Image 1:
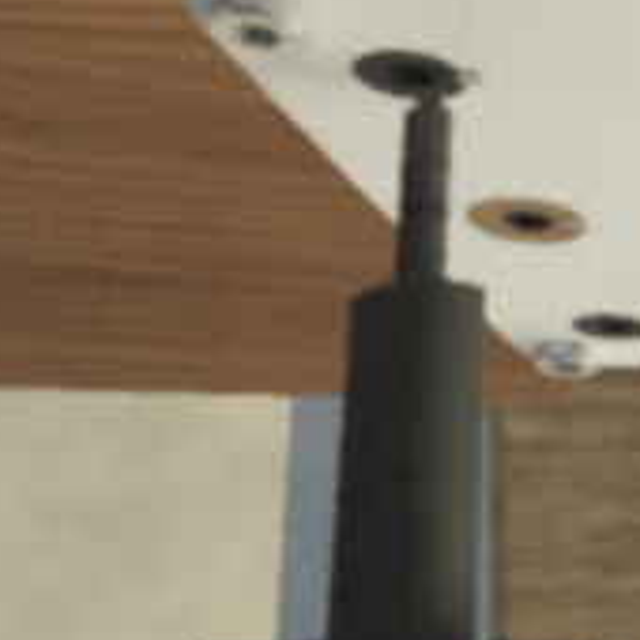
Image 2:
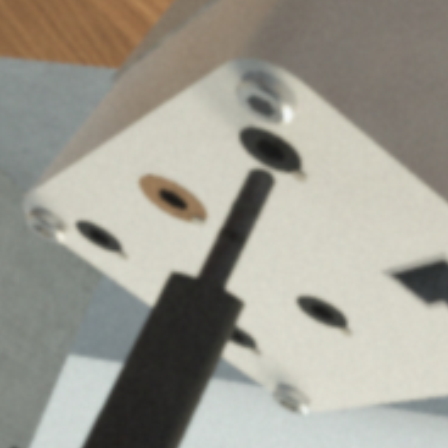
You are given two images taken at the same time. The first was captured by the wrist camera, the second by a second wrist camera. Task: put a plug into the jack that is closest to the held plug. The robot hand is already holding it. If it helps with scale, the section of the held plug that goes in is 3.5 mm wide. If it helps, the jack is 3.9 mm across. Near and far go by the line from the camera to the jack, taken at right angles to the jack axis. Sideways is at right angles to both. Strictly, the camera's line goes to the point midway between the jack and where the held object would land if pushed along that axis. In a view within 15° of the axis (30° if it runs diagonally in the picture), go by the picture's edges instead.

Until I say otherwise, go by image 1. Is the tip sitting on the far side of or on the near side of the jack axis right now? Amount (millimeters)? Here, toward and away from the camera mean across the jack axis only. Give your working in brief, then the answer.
Image 1: tip at [428, 107], jack at [410, 75]
Image 2: tip at [264, 172], jack at [270, 150]
Let g be the gap along the axis, d the offset away from image 1's camera, and s the offset to the right in image 1
s ≈ 1.9 mm
In image 1 it looks 2.0 mm out along the axis: 0.91 g + 0.43 d = 2.0
In image 2 it looks 0.8 mm across the axis (right is positive): -0.68 d + 0.73 s = 0.8
Solving: g = 1.8 mm, d = 0.9 mm
=> 0.9 mm to the far side
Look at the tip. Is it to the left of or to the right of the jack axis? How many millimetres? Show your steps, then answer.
Tip at [428, 107], jack at [410, 75]
Gap along the axis ≈ 1.8 mm
Pushed straight in, it lands at [434, 85]
Its miss has a component of 26.3 px right
Scale that way ≈ 14.09 px/mm
Offset = 26.3 / 14.09 = 1.9 mm
=> 1.9 mm right
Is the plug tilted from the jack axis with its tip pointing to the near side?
yes
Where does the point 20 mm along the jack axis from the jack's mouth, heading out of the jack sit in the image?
[334, 346]
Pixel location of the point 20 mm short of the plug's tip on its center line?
[414, 386]
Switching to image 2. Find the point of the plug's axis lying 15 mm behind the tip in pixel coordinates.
[203, 297]
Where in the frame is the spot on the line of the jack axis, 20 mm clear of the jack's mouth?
[173, 303]
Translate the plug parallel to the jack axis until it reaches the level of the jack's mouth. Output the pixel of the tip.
[272, 160]
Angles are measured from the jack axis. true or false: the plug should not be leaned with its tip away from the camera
false
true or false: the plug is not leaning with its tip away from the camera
true
